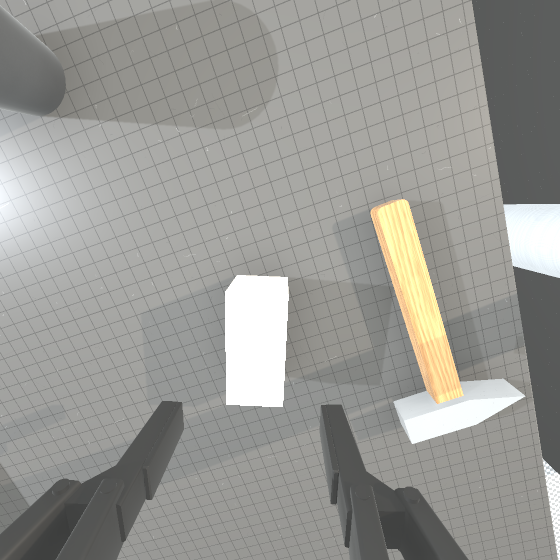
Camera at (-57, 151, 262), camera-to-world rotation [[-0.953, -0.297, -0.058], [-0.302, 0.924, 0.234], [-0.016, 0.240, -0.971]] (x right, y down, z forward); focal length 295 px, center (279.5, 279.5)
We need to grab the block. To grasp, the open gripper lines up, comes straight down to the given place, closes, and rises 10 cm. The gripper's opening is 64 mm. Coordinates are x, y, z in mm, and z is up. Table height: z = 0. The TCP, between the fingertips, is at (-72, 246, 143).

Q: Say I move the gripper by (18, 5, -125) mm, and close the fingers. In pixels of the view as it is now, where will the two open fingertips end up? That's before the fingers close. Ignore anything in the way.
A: (209, 317) and (281, 318)

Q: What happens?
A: A finger hits the block on the way in.

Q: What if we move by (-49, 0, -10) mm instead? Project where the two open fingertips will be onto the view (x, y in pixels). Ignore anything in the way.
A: (283, 428) and (408, 430)

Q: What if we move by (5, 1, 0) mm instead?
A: (172, 414) and (309, 417)
